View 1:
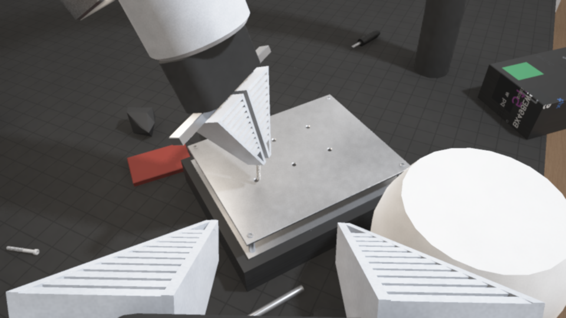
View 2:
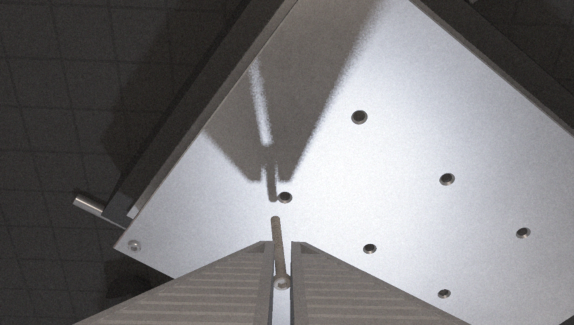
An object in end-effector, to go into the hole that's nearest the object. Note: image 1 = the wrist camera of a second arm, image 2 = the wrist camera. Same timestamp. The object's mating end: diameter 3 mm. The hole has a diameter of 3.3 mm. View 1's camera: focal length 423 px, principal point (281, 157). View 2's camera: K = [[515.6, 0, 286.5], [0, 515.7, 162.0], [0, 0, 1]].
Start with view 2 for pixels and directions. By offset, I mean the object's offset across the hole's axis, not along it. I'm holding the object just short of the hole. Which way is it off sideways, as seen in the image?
Left.
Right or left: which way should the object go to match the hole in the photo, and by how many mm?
Right, 2.8 mm
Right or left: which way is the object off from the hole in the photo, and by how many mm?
Left, 2.8 mm
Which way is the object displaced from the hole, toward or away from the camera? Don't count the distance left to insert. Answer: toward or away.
away
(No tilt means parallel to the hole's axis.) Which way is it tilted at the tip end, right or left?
left
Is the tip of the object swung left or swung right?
It's swung left.
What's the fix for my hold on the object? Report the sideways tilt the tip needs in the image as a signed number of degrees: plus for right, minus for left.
5.4°
